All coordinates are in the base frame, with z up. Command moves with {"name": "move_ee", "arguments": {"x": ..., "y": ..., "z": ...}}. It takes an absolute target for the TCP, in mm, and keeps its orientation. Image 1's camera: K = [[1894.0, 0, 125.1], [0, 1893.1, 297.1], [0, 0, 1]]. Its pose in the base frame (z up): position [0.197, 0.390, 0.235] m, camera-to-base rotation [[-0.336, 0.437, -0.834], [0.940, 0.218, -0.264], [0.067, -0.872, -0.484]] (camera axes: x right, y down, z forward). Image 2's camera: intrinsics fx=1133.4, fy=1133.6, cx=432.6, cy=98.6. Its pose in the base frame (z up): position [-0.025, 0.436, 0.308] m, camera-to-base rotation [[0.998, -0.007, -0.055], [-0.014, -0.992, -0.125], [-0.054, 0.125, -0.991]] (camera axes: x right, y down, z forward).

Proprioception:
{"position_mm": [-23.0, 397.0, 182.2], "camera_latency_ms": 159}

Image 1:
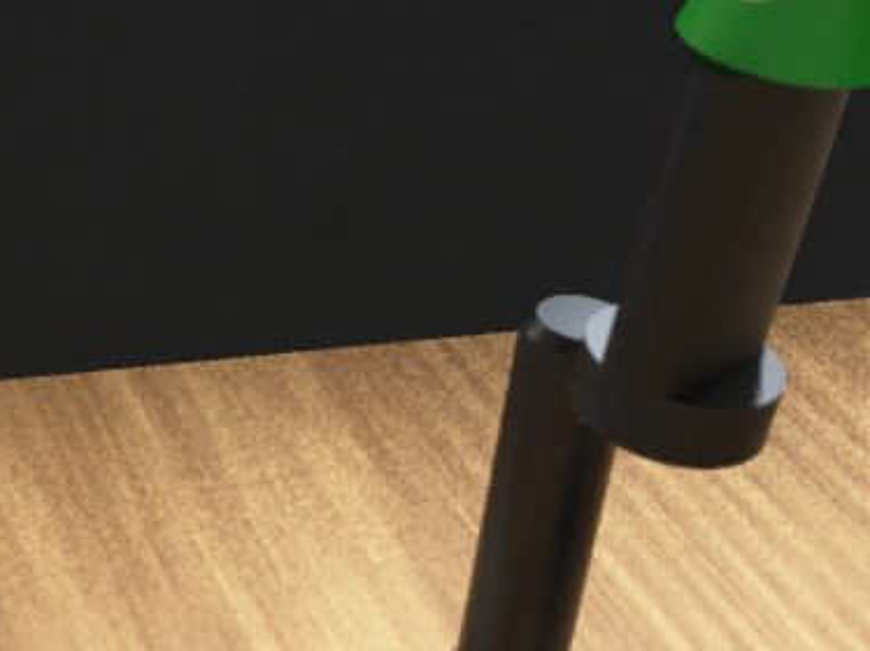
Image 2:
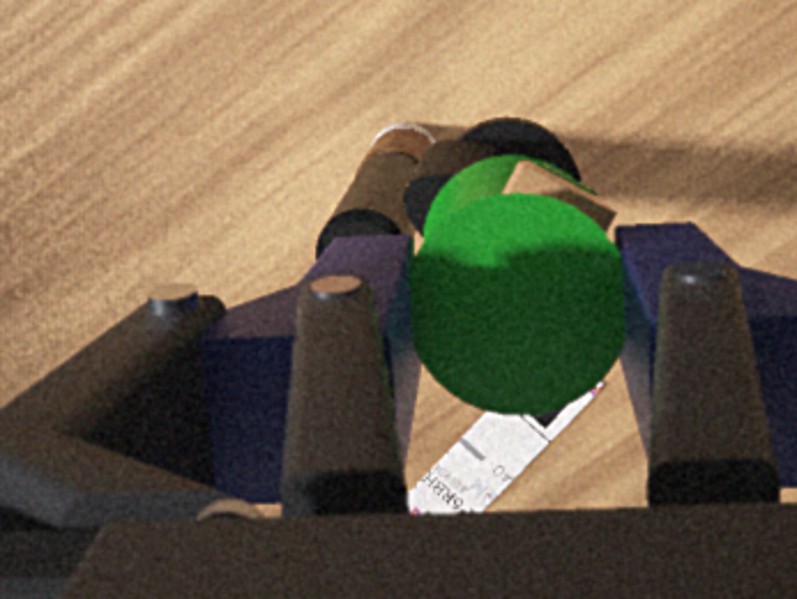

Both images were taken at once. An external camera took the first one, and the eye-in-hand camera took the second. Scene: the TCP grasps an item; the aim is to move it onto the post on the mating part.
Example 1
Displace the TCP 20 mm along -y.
{"name": "move_ee", "arguments": {"x": -23.0, "y": 377.0, "z": 182.2}}
